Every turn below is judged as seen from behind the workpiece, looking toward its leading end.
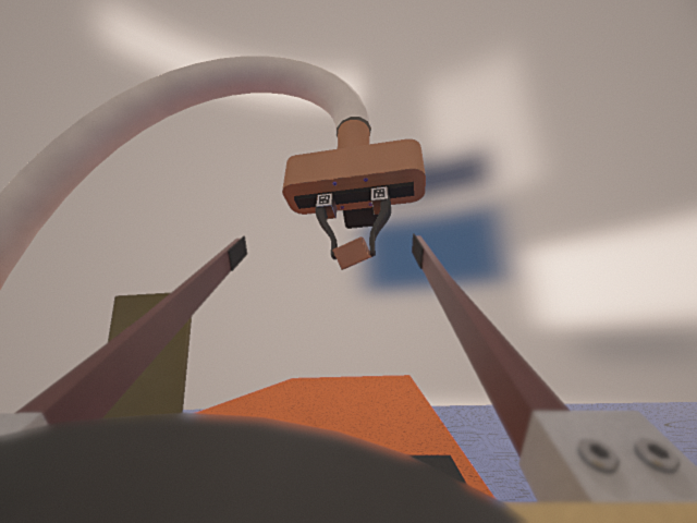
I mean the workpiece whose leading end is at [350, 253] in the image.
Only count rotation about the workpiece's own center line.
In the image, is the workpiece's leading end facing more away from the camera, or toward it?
Toward
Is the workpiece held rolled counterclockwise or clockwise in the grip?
Clockwise
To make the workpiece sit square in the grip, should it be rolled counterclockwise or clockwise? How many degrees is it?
Counterclockwise, 19°
